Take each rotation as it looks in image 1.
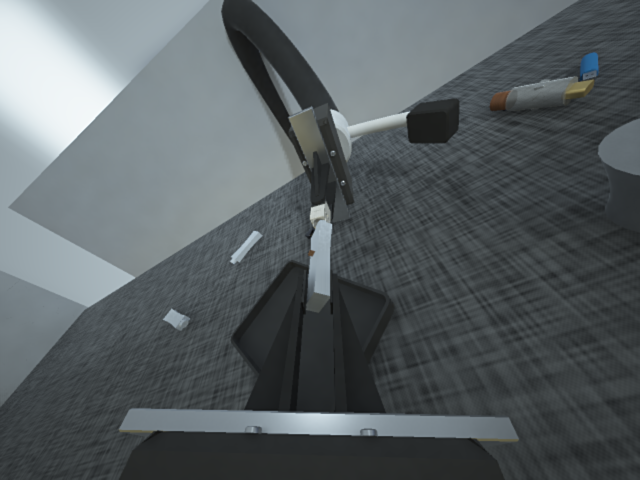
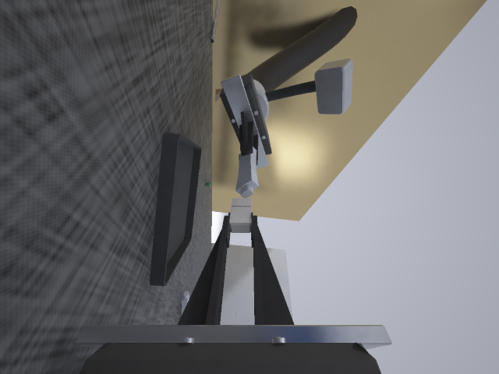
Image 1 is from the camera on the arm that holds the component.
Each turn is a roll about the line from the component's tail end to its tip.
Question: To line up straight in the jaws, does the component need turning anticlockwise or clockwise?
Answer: Anticlockwise

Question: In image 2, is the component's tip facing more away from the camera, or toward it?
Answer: Toward
